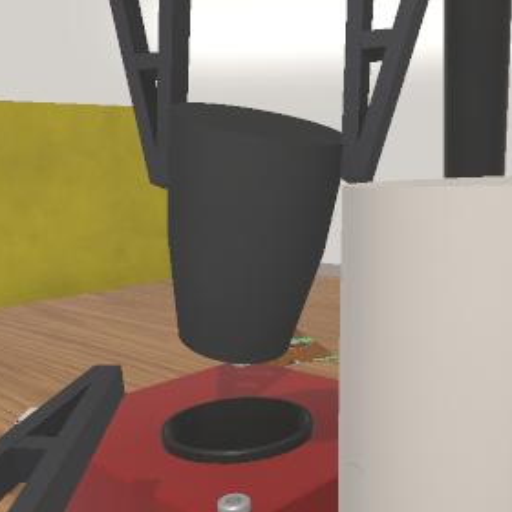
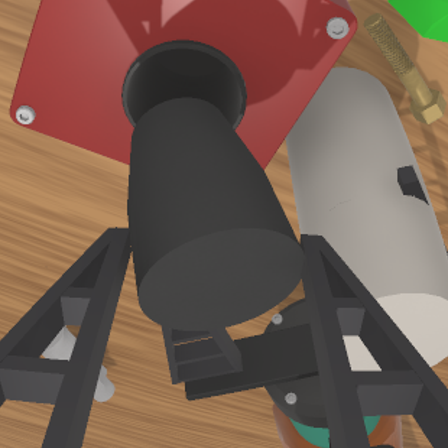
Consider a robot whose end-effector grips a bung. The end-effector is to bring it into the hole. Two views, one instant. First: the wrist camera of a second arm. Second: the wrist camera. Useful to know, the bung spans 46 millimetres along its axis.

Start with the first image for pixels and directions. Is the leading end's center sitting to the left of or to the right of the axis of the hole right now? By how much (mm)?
0.8 mm right
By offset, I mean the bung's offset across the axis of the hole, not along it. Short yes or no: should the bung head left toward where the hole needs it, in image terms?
Yes
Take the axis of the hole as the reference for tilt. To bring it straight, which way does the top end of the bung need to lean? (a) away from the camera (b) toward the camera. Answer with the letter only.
a
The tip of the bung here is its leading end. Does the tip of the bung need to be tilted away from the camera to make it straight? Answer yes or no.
no
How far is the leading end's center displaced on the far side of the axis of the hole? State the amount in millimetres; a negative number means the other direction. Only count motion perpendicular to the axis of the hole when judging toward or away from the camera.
0.6
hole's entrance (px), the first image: (237, 421)
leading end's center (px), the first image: (234, 337)
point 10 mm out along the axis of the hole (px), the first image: (234, 380)
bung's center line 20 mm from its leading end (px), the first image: (245, 252)
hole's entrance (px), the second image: (183, 100)
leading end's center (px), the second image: (179, 137)
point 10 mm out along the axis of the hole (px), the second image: (180, 119)
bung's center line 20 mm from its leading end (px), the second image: (196, 193)
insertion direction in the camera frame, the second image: [0.02, -0.69, 0.72]
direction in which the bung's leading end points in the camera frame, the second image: [-0.23, -0.76, 0.61]
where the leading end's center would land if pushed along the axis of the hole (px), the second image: (185, 98)
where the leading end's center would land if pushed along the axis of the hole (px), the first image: (241, 420)
